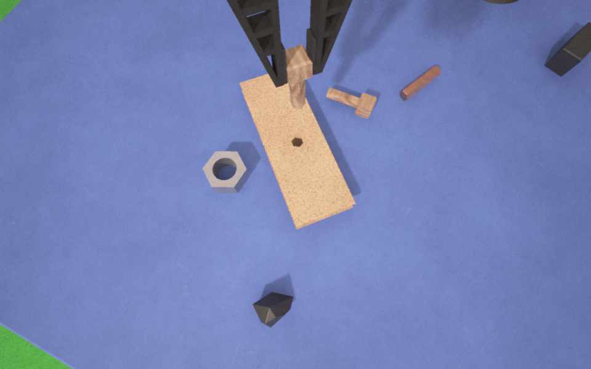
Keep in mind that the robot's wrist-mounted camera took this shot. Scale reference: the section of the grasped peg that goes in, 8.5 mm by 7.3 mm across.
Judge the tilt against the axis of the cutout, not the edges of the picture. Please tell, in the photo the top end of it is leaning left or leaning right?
left
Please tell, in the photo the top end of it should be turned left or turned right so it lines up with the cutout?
right
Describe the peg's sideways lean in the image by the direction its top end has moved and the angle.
Left, 2°
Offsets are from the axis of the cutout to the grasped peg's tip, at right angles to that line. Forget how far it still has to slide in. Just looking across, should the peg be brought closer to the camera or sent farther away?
closer
